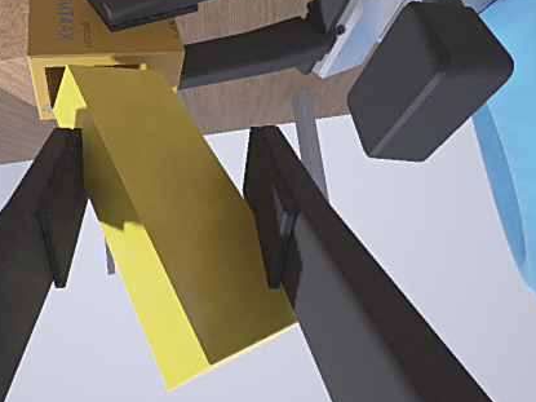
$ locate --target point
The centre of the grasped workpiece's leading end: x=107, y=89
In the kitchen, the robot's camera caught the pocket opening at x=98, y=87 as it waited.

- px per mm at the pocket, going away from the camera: 2.2
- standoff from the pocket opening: 9.1 mm
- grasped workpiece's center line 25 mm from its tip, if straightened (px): x=116, y=154
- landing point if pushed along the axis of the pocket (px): x=105, y=69
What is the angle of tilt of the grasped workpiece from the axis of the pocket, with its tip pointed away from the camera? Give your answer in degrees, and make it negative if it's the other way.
-1
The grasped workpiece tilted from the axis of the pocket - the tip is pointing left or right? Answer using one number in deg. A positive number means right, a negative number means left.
-15
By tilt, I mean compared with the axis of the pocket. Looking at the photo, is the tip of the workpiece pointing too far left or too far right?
It's pointing too far left.
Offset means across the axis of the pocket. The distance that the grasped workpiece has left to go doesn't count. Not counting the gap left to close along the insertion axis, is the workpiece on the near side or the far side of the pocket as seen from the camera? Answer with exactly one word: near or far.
near
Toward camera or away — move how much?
7.3 mm away from the camera.
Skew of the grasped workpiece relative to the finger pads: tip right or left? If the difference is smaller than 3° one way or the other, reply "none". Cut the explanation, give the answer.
left
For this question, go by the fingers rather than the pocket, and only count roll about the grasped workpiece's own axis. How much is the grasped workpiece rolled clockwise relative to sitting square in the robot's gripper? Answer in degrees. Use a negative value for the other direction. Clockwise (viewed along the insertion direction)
27
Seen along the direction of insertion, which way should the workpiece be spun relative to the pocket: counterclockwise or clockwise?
It should be spun counterclockwise.
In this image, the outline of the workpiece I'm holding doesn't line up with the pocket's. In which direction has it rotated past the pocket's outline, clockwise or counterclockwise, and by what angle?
Clockwise, 19°.
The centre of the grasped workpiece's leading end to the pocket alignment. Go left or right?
left
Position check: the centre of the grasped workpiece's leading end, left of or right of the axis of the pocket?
right
